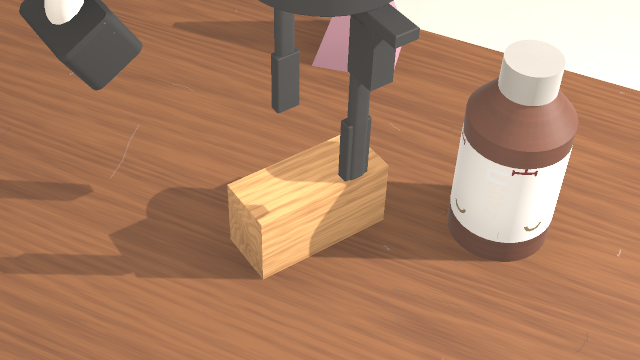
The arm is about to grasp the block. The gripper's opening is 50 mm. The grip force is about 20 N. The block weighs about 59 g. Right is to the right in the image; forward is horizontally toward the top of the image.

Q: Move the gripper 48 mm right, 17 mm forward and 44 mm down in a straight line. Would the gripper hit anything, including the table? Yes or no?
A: Yes
